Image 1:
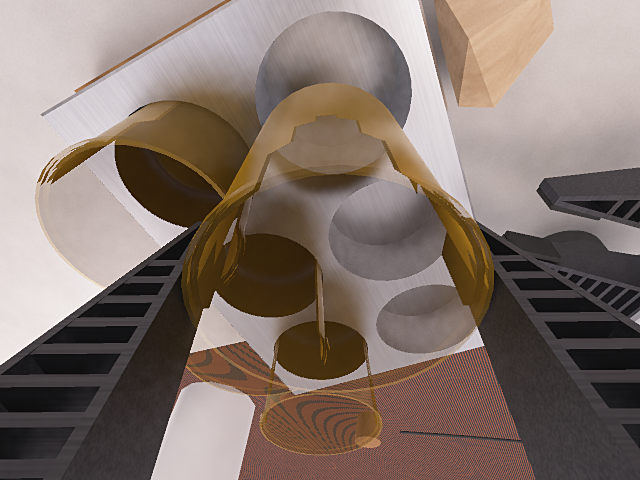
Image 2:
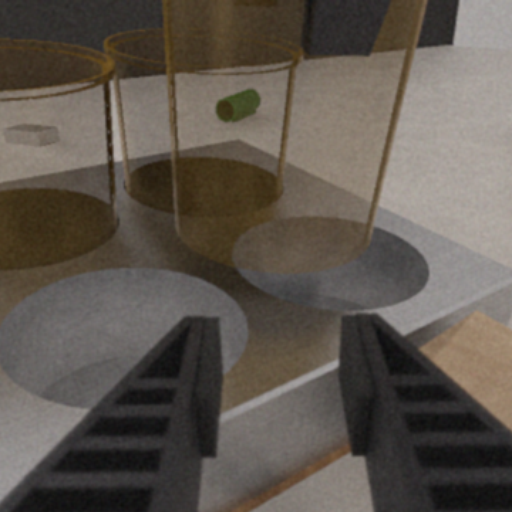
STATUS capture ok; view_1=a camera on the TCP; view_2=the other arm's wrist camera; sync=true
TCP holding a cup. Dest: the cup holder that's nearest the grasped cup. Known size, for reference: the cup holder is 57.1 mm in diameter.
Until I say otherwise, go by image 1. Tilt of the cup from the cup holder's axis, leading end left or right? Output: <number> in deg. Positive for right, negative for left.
0
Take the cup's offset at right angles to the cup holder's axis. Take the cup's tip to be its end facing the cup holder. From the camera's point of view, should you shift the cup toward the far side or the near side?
The near side
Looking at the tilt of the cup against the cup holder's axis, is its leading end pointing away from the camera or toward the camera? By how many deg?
away, 1°
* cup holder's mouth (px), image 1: (333, 102)
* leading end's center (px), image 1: (330, 159)
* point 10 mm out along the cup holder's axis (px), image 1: (334, 111)
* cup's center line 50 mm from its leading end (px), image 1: (333, 236)
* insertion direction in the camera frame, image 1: [0.00, -0.59, 0.81]
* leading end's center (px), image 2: (273, 225)
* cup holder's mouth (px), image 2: (330, 257)
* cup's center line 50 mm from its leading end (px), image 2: (291, 21)
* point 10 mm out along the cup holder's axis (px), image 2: (334, 225)
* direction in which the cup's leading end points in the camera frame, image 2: [-0.07, 0.80, 0.59]
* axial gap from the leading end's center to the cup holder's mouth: 10.3 mm
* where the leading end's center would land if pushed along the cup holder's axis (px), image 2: (270, 259)
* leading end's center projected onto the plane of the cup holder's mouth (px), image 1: (329, 148)
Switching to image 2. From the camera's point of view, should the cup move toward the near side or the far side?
Toward the far side.
